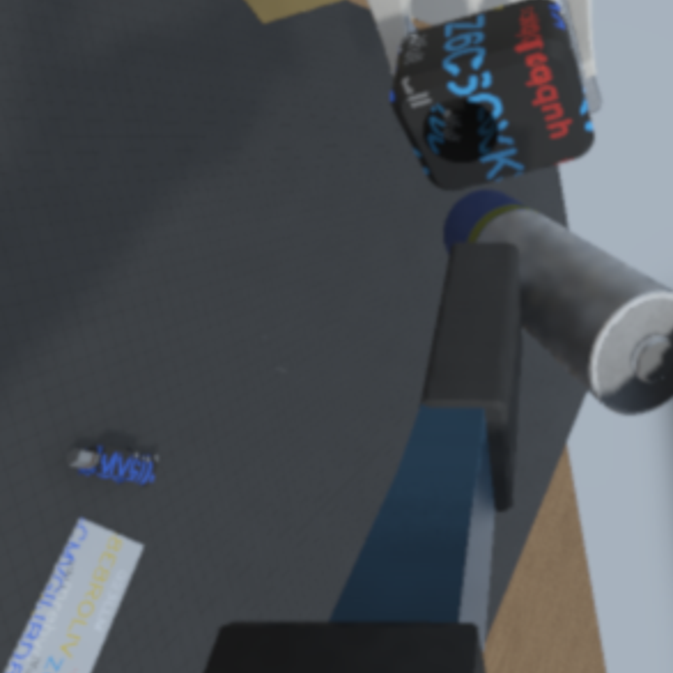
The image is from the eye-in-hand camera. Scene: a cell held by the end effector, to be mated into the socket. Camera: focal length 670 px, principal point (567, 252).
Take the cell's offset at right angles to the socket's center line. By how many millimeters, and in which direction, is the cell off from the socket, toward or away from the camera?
1.5 mm away from the camera

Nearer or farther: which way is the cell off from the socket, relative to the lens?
Farther

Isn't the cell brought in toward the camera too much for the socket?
No

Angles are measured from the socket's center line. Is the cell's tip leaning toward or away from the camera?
It's leaning away from the camera.

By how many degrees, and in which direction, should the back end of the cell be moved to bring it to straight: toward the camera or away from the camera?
25°, away from the camera

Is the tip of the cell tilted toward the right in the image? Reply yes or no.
no

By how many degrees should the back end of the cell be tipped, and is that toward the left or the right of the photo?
19°, toward the left.

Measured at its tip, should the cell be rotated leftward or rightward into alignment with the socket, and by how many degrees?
Rightward, 19°

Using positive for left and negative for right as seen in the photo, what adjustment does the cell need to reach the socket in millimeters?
+4.0 mm

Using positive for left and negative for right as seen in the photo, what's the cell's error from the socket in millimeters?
-4.0 mm

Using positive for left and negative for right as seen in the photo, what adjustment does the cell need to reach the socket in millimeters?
+4.0 mm
